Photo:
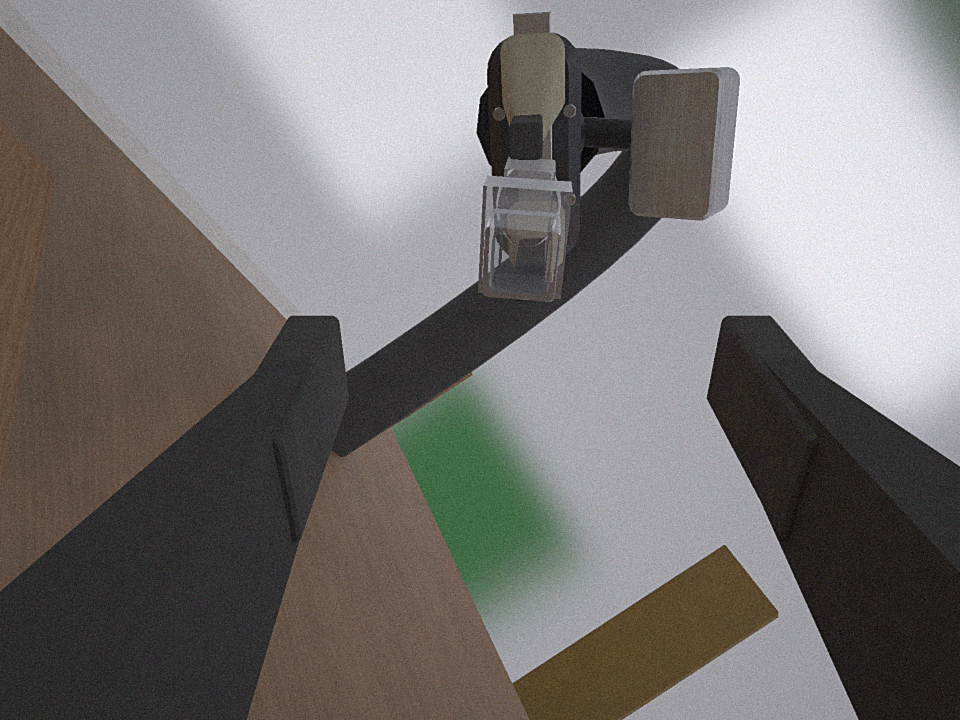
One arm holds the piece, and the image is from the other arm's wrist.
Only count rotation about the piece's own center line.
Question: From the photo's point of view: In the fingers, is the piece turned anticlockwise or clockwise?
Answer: clockwise

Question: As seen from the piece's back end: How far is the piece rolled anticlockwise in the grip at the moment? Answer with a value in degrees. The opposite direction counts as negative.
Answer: 6

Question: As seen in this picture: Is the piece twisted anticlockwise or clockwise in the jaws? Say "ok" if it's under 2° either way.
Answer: clockwise

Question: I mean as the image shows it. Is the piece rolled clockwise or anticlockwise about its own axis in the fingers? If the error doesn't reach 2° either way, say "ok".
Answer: clockwise
